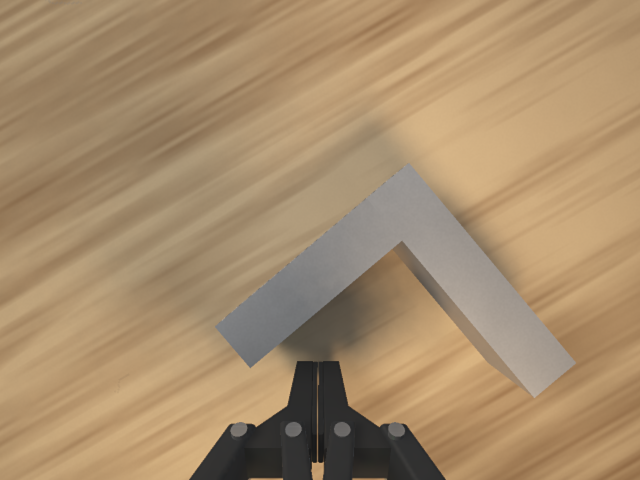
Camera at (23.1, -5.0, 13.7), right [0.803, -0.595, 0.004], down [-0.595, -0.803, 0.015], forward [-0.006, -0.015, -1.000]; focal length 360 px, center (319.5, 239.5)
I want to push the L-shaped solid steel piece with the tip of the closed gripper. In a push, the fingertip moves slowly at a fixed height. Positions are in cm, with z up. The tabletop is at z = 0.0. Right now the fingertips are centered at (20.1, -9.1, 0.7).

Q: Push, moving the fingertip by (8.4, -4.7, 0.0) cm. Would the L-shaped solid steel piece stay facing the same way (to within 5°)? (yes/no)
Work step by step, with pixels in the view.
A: The push goes from (318, 374) to (581, 341).
In the view, it goes mostly right.
The center of mass is at (391, 276). Projected to the push's height, it's at (386, 273).
The push's line passes below the center of mass.
Pushing right, below the center of mass, turns it counterclockwise.
Answer: no
